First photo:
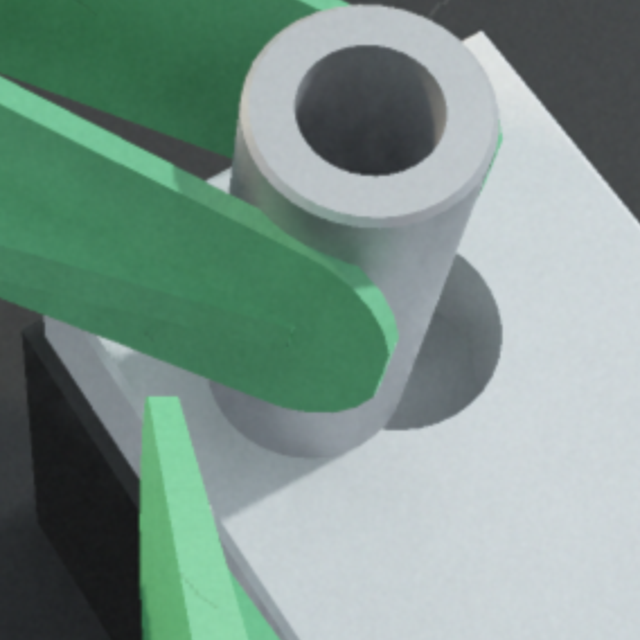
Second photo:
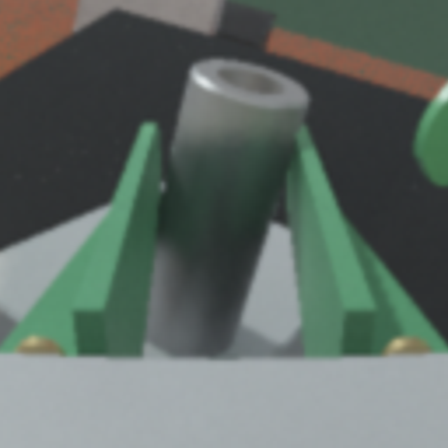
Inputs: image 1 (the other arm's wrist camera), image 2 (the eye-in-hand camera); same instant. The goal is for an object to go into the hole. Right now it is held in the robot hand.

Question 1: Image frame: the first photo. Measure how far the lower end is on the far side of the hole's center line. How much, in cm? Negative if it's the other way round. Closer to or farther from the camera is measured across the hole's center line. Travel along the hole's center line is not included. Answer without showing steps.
-0.68
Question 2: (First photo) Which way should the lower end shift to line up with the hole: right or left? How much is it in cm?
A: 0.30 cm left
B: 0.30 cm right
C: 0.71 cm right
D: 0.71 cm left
C
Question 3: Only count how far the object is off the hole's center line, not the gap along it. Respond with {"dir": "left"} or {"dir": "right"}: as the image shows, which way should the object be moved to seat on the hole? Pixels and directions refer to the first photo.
{"dir": "right"}
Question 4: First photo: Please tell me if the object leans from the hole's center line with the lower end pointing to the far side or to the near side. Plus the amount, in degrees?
0 degrees
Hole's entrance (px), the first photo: [390, 327]
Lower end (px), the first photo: [305, 365]
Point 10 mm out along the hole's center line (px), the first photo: [405, 284]
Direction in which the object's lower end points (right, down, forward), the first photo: [0.02, 0.40, 0.92]
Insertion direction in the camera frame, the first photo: [0.02, 0.40, 0.92]
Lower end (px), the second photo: [184, 324]
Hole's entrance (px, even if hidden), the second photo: [145, 299]
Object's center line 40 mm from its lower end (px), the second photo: [236, 134]
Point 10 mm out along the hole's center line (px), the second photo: [155, 257]
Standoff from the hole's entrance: 0.01 cm
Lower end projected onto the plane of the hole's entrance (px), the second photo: [183, 325]
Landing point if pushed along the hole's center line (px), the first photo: [305, 366]
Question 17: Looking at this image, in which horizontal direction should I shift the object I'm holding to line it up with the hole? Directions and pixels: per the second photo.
To the left.
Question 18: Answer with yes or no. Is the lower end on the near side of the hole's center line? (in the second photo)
Yes
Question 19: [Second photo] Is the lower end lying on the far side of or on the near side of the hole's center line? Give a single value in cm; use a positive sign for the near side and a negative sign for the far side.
0.52
